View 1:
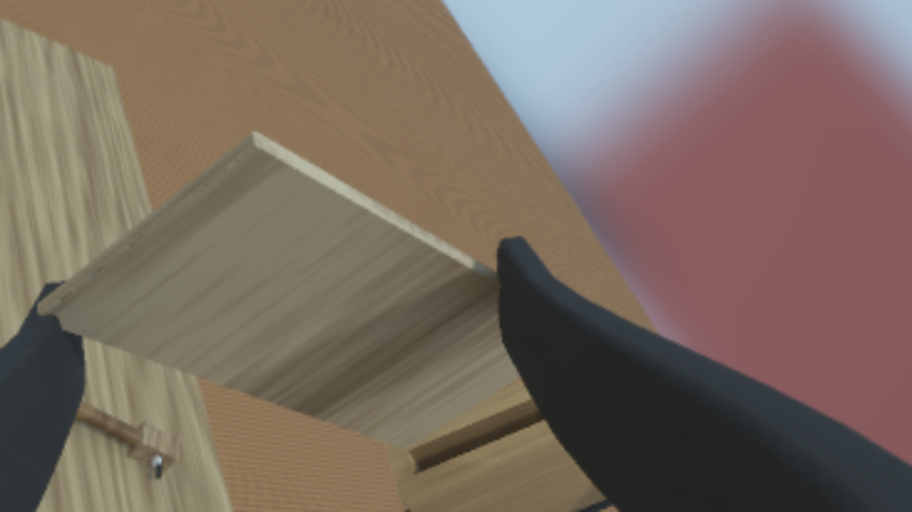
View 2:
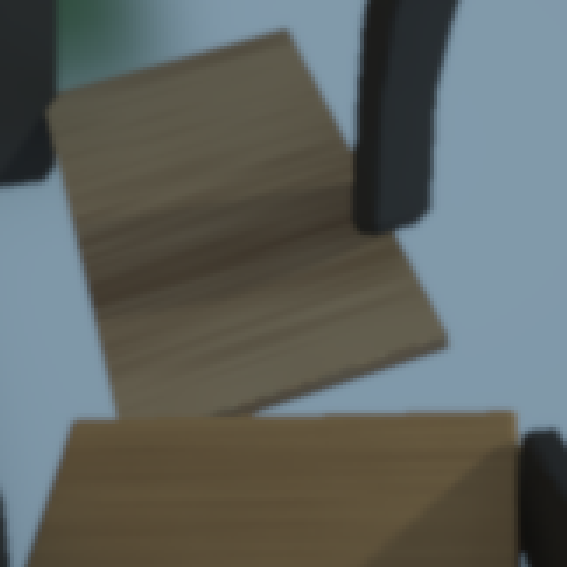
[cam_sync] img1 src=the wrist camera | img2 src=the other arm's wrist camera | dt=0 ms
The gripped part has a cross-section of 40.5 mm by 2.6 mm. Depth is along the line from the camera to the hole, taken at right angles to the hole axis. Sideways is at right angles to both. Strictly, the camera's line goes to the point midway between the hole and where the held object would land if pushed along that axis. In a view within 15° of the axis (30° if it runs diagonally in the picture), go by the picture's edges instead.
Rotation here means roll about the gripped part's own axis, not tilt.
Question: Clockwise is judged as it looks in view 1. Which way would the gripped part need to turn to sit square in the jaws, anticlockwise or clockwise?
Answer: Clockwise
